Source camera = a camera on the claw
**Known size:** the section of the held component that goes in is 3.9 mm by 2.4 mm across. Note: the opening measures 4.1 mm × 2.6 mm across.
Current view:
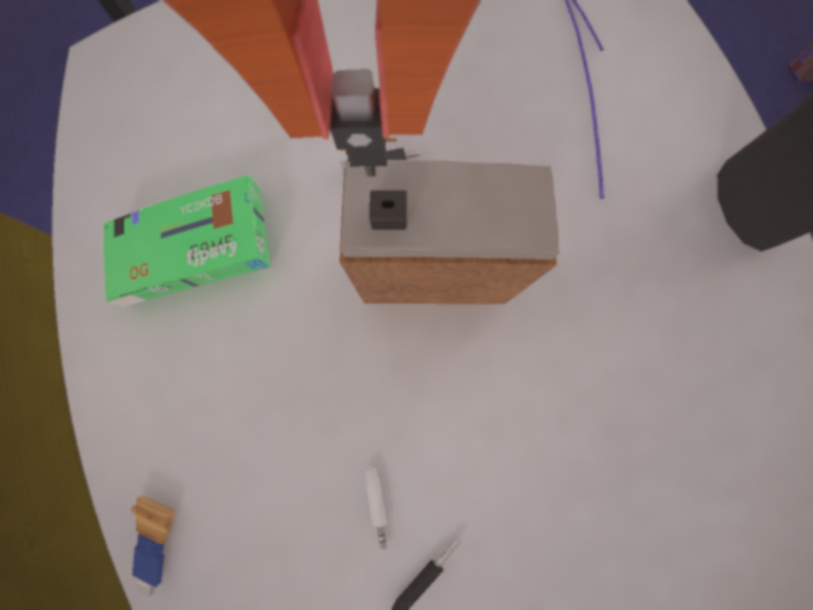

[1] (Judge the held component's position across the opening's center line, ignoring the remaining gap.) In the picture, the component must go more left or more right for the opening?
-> More right

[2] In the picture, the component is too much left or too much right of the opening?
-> Too much left

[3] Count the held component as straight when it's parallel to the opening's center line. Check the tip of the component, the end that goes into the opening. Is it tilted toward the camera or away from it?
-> Away from it

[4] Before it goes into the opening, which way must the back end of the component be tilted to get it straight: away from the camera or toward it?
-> The back end must be tilted 2° away from the camera.

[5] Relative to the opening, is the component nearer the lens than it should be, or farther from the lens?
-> Farther

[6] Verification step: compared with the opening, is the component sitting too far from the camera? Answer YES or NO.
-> YES

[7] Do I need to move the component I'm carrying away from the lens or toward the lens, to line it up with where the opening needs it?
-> I need to move it toward the lens.
